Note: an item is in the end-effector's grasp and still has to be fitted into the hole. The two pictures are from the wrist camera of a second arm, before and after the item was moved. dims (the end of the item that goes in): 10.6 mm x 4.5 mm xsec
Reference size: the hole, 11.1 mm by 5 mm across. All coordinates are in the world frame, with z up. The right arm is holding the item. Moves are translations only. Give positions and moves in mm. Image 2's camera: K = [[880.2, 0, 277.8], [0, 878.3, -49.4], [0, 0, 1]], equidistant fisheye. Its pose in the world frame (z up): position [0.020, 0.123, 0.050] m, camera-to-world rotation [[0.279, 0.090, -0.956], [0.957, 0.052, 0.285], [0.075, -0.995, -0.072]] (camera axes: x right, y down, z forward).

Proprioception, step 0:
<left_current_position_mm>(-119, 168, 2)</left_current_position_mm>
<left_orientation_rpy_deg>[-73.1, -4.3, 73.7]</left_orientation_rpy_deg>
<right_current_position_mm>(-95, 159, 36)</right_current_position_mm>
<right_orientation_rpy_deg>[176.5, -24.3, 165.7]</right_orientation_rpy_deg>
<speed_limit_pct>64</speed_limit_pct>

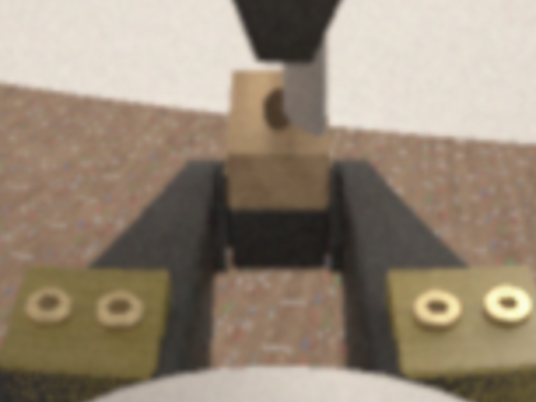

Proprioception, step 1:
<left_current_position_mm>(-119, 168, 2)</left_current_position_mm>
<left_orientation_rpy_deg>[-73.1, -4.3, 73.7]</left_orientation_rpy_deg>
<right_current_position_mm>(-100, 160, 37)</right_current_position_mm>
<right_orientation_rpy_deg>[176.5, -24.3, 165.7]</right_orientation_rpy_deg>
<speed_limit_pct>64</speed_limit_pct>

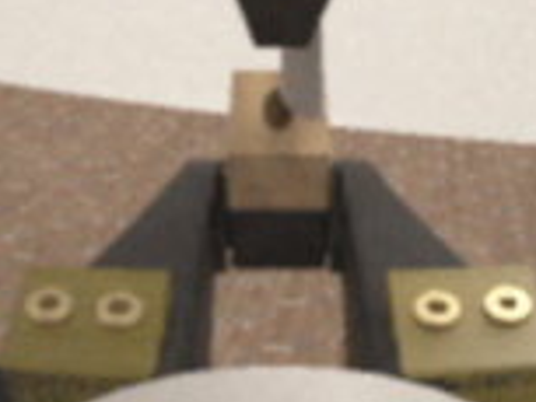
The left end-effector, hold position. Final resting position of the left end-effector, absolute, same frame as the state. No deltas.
(-119, 168, 2)

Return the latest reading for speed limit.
64%
